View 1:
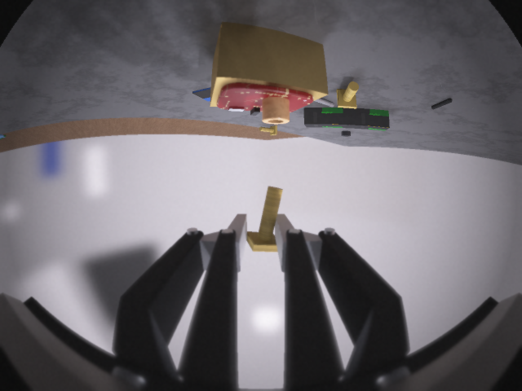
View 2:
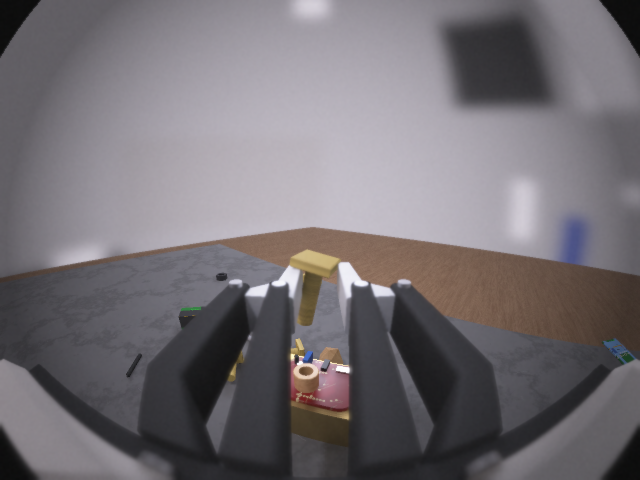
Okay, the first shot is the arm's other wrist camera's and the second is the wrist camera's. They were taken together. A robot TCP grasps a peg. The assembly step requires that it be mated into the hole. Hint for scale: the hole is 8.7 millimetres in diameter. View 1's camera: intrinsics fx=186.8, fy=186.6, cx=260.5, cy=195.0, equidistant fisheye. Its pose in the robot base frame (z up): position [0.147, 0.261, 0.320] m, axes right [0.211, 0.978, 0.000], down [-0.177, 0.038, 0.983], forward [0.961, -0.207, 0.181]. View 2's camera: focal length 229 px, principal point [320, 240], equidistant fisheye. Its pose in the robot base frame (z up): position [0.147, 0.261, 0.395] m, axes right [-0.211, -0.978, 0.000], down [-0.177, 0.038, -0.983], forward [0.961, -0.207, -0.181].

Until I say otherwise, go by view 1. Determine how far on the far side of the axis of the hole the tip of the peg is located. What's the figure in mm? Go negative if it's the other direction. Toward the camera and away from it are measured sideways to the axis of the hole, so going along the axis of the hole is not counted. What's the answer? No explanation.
-2.6

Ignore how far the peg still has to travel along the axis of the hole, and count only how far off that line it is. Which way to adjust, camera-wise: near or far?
Far.
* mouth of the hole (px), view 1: [275, 121]
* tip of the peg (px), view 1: [275, 187]
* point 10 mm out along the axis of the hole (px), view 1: [275, 138]
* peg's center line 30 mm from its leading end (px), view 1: [264, 238]
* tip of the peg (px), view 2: [304, 321]
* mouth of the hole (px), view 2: [306, 370]
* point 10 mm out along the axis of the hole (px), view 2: [305, 358]
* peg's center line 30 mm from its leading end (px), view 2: [315, 267]
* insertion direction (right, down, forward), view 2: [0.00, 0.98, 0.18]
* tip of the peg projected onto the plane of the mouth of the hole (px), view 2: [306, 373]
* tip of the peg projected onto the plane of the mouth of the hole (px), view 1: [275, 120]

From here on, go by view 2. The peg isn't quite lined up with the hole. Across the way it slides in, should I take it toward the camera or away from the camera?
away

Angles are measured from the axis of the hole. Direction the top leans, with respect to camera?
Toward the camera.

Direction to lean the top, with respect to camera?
Away from the camera.
